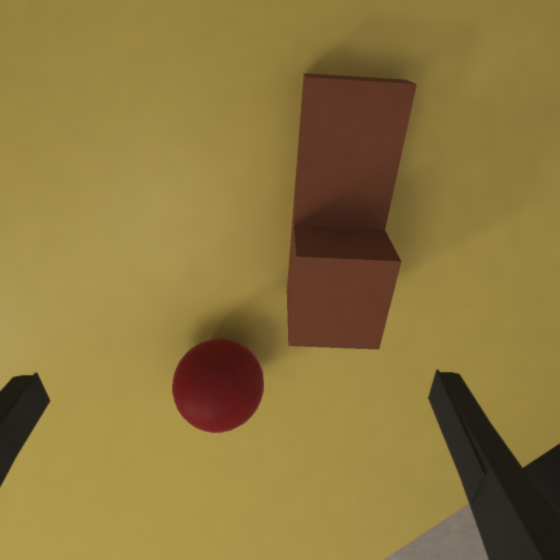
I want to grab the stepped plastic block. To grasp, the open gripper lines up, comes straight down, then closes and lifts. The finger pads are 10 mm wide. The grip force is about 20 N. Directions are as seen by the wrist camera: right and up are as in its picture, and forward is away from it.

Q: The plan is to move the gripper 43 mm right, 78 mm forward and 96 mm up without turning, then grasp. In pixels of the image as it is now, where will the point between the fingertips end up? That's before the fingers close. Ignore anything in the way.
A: (356, 112)

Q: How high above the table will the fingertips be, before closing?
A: 11 mm

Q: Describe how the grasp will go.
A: It's held firmly, and lifts cleanly.

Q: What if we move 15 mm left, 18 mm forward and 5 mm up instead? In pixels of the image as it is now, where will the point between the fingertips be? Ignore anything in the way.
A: (189, 351)

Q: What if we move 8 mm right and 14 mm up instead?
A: (272, 324)
